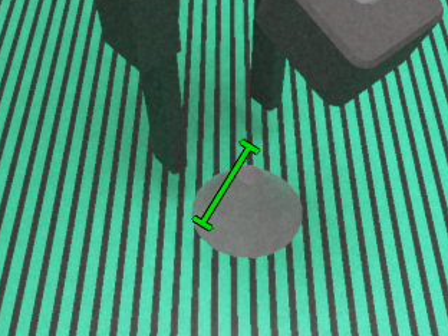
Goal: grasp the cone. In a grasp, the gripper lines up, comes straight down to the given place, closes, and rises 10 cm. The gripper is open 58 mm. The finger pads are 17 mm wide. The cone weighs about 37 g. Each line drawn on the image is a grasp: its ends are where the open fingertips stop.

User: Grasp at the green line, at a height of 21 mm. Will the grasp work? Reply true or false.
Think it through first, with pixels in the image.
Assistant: Open fingertips: [202, 223] and [249, 146]
Way in: clear.
The fingers overlap it by 11 mm from their tips.
They meet a corner or a slope.
That's too steep for friction to hold.
Answer: false
